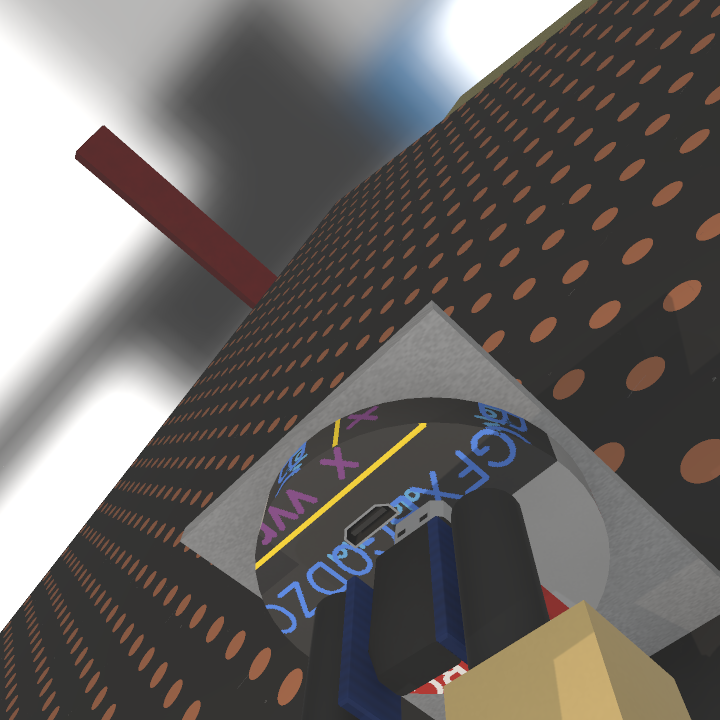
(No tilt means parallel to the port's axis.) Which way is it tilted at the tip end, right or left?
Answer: right
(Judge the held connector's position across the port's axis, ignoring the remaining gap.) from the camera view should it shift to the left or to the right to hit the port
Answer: to the left
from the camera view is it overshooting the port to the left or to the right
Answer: to the right
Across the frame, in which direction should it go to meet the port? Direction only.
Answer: left
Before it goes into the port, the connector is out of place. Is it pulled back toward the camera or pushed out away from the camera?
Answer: Pulled back
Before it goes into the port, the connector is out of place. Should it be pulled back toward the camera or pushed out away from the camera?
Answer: Pushed out
